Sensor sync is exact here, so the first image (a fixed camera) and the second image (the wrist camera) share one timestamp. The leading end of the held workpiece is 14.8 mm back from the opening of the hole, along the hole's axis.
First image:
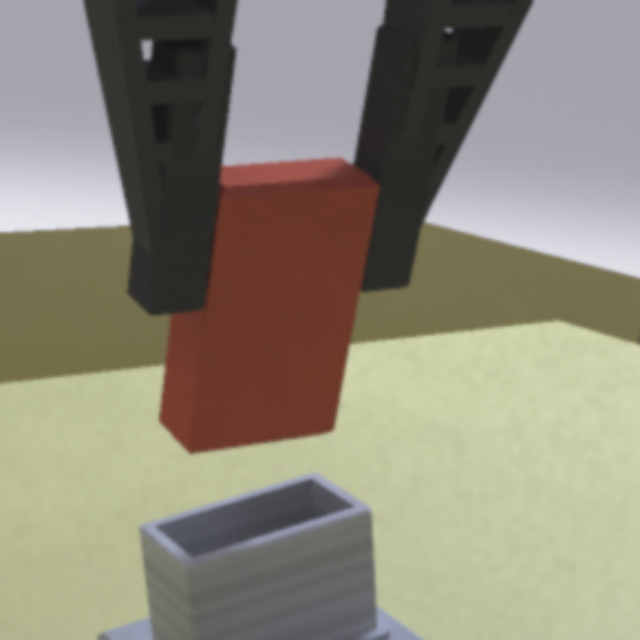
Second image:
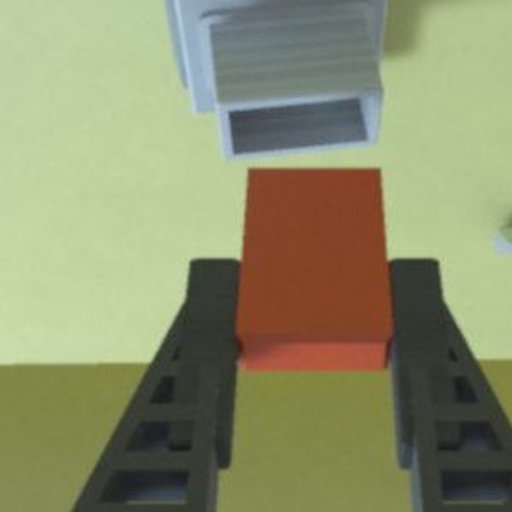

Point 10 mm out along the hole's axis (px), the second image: (307, 165)
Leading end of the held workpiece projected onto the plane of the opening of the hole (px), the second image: (304, 124)
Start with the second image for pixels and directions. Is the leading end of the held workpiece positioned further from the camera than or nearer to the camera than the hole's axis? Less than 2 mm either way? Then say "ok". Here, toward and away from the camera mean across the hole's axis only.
ok
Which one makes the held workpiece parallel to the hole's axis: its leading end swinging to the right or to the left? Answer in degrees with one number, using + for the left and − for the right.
7
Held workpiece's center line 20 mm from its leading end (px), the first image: (263, 313)
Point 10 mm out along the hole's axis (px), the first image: (249, 459)
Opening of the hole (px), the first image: (254, 516)
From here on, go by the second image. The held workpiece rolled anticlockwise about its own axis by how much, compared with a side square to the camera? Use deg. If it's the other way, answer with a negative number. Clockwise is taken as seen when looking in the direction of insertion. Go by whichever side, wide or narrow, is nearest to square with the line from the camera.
0
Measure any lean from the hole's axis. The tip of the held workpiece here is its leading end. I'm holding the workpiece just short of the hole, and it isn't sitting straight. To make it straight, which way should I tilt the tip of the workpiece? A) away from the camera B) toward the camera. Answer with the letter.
B
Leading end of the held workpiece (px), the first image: (245, 432)
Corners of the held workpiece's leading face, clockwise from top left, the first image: (168, 430), (297, 412), (322, 434), (190, 454)
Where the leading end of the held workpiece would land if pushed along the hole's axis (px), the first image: (252, 519)
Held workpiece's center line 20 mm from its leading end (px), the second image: (314, 259)
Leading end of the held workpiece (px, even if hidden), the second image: (314, 182)
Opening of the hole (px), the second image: (301, 126)
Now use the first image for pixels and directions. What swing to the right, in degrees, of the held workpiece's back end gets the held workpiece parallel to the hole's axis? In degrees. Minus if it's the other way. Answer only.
-12
